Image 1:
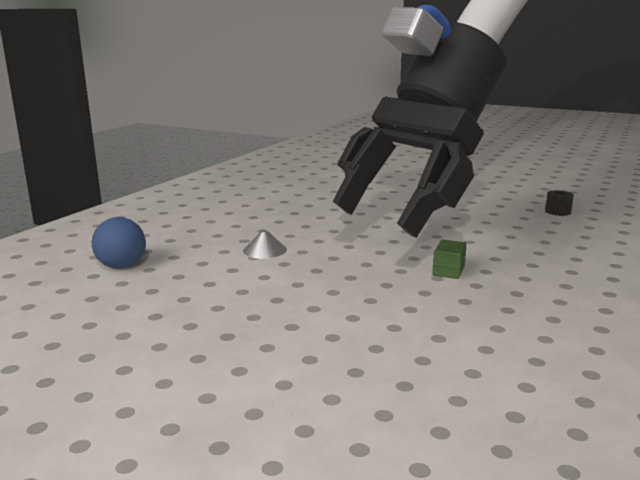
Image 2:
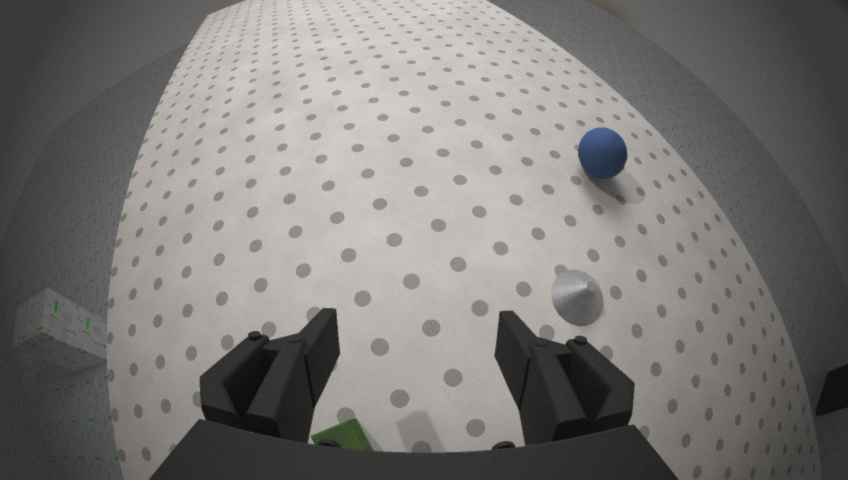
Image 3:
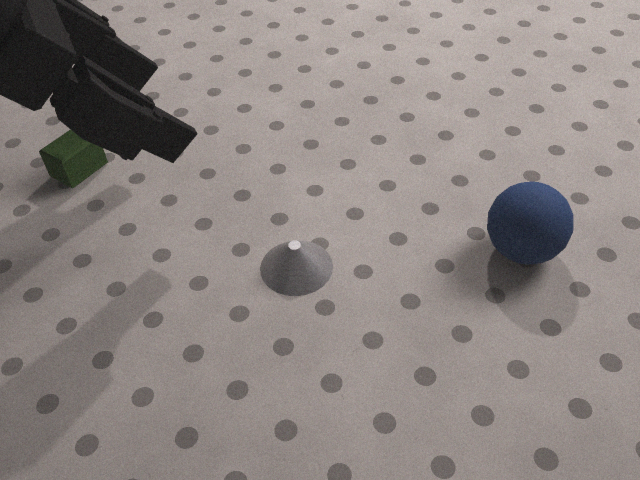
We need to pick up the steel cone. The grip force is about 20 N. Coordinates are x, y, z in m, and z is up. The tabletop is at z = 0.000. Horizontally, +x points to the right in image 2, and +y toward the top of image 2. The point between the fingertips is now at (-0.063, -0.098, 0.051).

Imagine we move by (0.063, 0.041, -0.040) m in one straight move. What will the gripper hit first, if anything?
The steel cone

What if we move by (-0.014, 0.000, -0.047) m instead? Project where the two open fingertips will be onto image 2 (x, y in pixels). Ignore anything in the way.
(334, 349) and (453, 353)

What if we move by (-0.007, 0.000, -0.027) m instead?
(337, 343) and (471, 346)

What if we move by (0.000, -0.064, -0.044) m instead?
(352, 462) and (481, 463)
